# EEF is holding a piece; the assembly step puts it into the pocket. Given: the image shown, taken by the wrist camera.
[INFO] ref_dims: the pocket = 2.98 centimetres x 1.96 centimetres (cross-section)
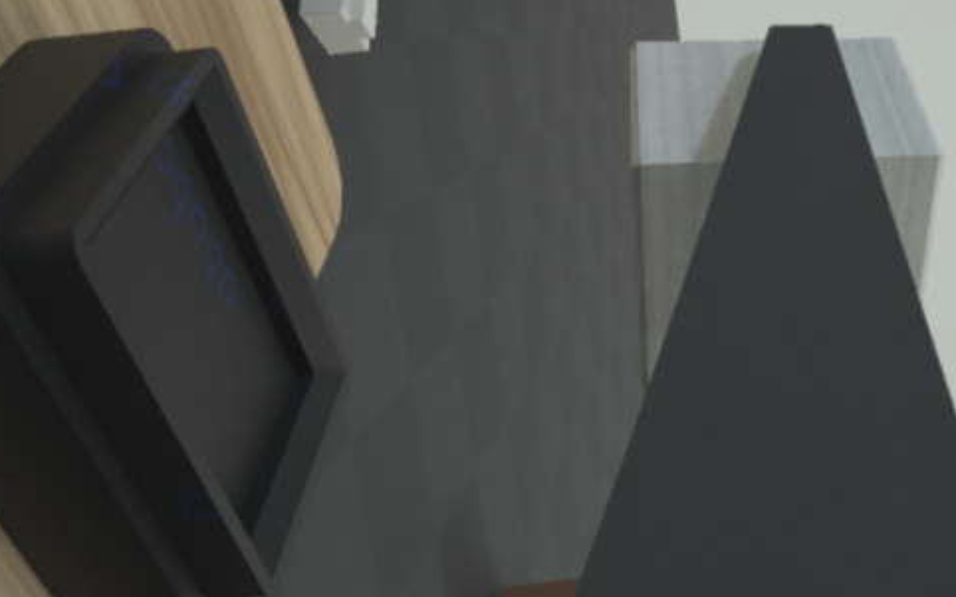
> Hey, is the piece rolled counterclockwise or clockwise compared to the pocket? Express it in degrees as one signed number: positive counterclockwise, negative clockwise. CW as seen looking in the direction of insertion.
1

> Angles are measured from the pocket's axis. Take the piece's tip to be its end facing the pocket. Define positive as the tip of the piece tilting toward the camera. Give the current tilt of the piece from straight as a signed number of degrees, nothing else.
7

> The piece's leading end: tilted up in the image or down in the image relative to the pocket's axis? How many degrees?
4° up

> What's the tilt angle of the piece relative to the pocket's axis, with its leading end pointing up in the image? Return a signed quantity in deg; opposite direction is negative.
4

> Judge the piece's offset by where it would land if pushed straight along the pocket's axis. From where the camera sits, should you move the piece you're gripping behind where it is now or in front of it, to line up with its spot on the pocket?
In front

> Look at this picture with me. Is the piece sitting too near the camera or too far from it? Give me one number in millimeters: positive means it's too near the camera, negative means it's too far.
-9.5 mm

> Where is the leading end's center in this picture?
x=636, y=240

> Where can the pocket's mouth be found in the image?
x=243, y=321

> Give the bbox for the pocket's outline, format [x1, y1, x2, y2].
[112, 96, 334, 543]

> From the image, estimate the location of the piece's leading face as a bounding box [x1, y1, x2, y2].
[629, 51, 642, 425]

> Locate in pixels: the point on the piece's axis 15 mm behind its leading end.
x=804, y=233

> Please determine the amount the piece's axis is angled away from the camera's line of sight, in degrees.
90

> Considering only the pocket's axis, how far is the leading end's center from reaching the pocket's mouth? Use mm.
30.2 mm

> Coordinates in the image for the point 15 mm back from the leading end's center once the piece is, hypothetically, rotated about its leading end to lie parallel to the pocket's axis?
x=805, y=221

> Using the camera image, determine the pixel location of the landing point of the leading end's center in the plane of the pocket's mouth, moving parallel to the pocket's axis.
x=292, y=278
